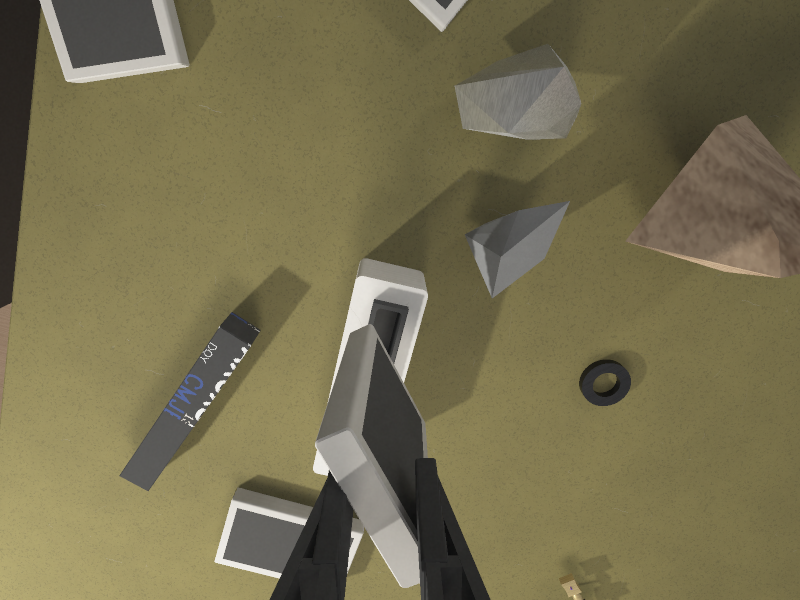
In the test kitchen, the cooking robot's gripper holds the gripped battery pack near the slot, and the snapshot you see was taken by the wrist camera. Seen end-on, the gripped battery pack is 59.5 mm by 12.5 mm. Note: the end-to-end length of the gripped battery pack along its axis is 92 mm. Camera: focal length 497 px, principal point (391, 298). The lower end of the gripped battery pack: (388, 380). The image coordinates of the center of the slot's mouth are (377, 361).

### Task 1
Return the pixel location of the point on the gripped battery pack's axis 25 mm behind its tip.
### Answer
(386, 405)
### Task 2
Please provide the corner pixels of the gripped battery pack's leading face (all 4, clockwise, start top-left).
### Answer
(349, 334), (371, 324), (425, 424), (404, 433)
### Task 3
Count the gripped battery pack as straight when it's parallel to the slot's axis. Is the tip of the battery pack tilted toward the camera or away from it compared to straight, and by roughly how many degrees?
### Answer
Away from the camera, 3°
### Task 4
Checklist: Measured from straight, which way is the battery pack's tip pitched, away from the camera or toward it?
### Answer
The tip is pitched 3° away from the camera.
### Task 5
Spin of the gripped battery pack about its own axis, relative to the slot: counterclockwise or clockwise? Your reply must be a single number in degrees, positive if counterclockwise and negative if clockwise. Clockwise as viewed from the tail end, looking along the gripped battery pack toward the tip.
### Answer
+40
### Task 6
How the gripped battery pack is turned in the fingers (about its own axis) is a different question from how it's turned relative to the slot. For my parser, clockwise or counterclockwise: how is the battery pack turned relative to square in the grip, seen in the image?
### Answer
counterclockwise
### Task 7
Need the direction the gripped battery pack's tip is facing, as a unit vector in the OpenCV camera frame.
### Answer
[0.03, -0.28, 0.96]
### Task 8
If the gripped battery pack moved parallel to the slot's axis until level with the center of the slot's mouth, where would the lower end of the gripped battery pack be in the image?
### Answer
(388, 355)
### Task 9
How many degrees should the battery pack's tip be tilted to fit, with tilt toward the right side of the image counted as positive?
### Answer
-2°
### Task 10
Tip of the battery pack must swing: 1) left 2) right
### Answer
1
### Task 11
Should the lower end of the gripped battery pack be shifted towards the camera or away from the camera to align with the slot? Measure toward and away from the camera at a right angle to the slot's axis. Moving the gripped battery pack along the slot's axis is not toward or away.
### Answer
away
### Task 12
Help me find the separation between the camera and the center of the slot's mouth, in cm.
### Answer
26.8 cm
